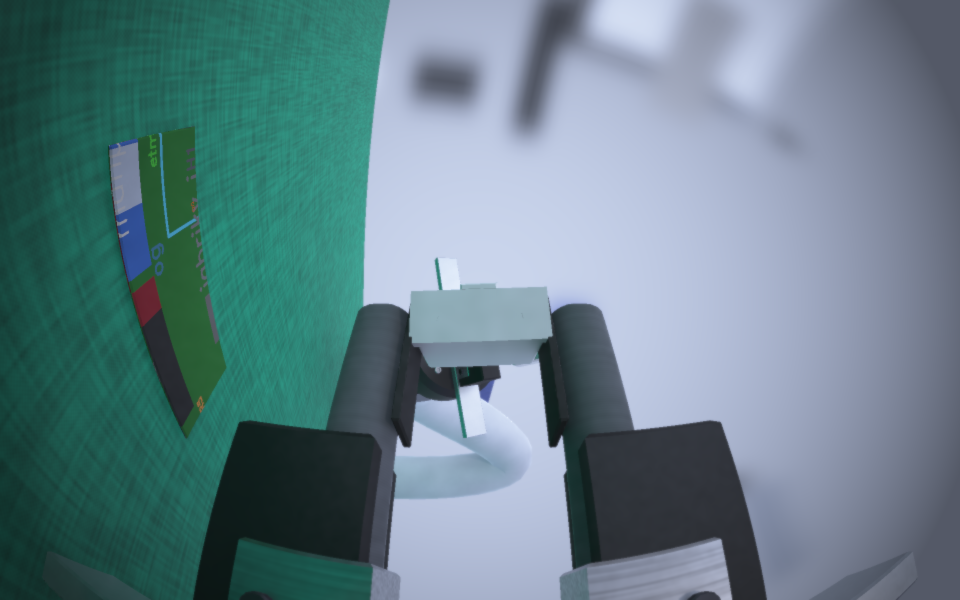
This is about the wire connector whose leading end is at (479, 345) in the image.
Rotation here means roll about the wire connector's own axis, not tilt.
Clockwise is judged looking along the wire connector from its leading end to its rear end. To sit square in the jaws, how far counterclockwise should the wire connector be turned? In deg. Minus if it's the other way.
2.1
